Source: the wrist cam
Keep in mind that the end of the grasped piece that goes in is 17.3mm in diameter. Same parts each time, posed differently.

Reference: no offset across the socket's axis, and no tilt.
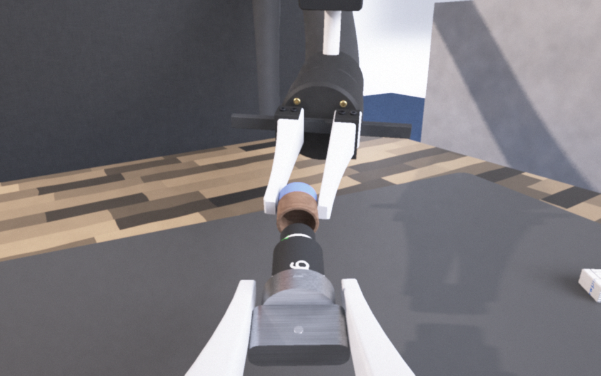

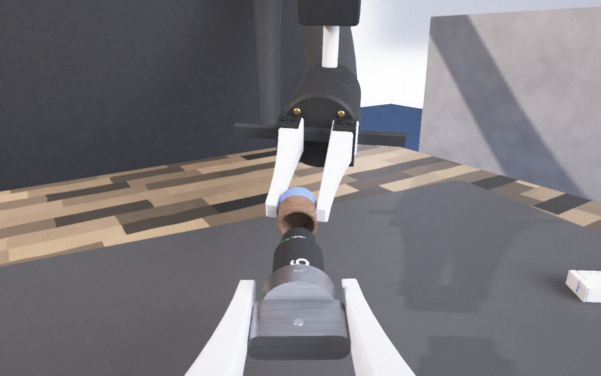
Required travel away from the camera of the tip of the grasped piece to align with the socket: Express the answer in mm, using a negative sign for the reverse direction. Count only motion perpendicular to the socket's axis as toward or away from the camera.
+5.4
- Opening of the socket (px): (297,226)
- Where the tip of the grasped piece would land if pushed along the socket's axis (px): (298,218)

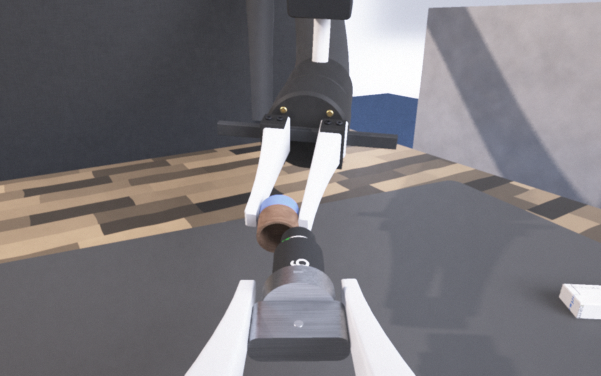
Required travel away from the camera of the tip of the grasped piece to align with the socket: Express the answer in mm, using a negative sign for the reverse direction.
+3.0
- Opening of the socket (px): (277,237)
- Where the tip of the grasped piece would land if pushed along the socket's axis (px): (298,233)

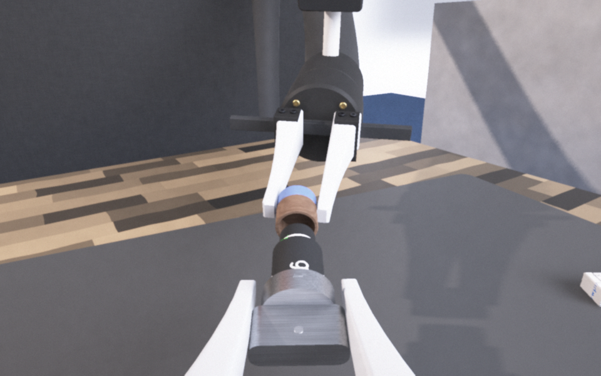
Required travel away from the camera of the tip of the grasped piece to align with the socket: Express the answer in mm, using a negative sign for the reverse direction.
+0.2
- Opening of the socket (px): (296,227)
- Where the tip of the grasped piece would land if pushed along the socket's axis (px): (297,227)

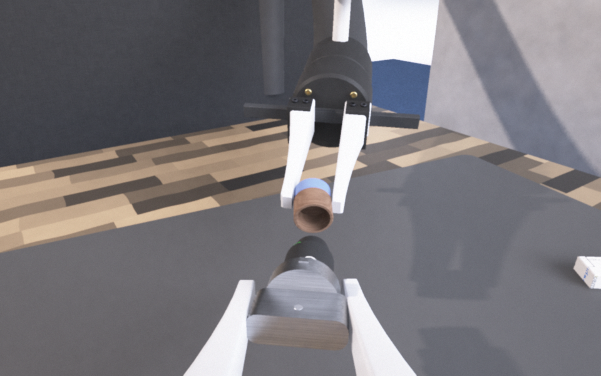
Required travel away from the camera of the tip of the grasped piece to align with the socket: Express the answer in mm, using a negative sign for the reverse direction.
-0.5
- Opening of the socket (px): (313,219)
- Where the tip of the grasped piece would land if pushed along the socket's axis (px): (310,219)

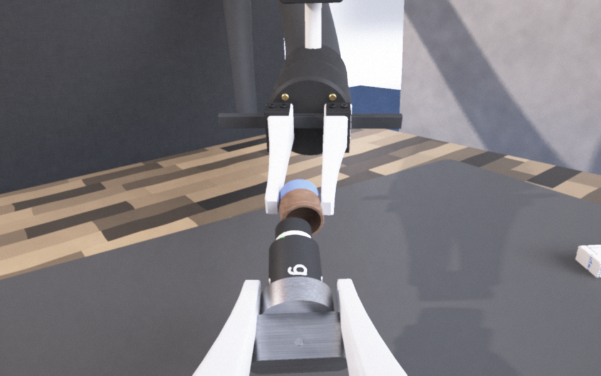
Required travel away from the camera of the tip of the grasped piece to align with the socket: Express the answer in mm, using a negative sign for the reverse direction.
+2.1
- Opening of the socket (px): (302,222)
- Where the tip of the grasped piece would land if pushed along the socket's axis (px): (292,220)

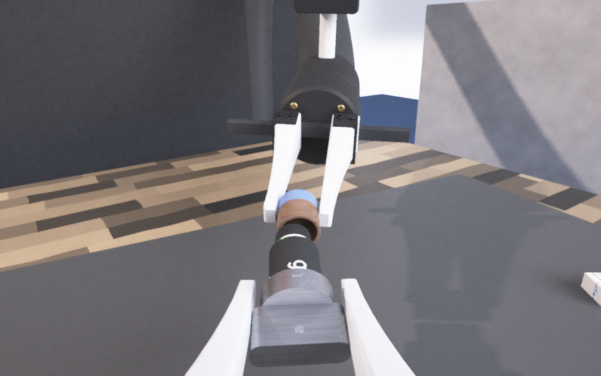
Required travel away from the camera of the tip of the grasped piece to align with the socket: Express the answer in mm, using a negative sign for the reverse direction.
+0.2
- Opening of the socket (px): (298,232)
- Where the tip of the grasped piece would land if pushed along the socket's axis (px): (292,232)

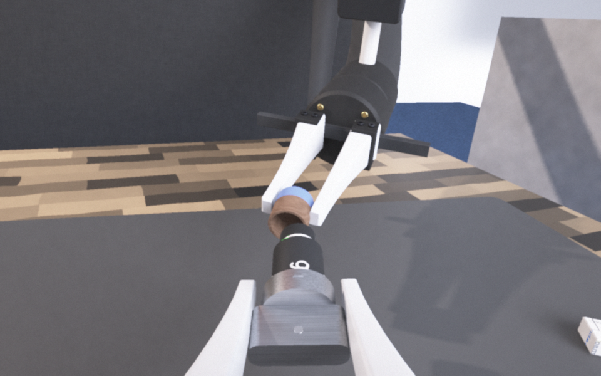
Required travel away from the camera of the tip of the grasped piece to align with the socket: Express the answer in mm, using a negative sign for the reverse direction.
+9.4
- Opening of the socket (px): (287,226)
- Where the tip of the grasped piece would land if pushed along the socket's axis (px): (303,216)
